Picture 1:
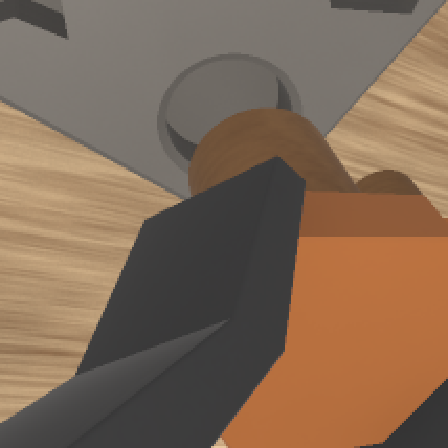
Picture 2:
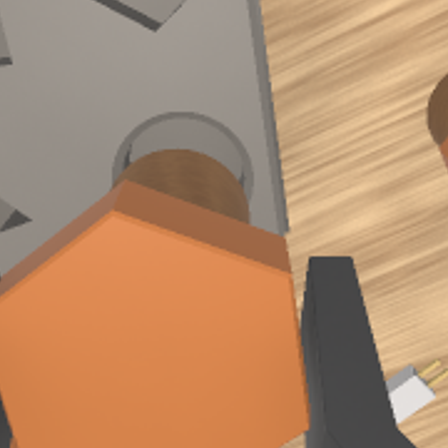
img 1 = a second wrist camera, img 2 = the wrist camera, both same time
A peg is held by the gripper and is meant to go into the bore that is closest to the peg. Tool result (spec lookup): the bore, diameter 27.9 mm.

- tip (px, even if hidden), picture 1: (259, 168)
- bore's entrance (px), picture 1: (233, 122)
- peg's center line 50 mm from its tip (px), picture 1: (341, 345)
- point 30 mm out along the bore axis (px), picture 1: (263, 190)
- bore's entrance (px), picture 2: (182, 180)
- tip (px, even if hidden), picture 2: (178, 213)
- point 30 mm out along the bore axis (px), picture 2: (172, 235)
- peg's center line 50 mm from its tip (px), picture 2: (150, 365)
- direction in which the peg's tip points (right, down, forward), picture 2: [0.00, -0.35, 0.94]
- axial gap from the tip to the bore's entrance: 21.8 mm
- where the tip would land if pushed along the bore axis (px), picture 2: (185, 176)
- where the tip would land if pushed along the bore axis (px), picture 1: (238, 121)

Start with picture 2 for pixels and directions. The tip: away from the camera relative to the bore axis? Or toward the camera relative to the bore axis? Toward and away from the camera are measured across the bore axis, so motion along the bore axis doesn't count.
toward

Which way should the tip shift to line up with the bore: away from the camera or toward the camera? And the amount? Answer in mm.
away, 1.1 mm

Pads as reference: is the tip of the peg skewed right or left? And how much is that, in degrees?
0.0 degrees

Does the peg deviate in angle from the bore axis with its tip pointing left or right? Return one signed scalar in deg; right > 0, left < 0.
0.0

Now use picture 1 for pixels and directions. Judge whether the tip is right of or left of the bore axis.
right

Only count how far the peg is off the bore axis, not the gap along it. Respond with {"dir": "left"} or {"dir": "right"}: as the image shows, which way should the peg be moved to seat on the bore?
{"dir": "left"}
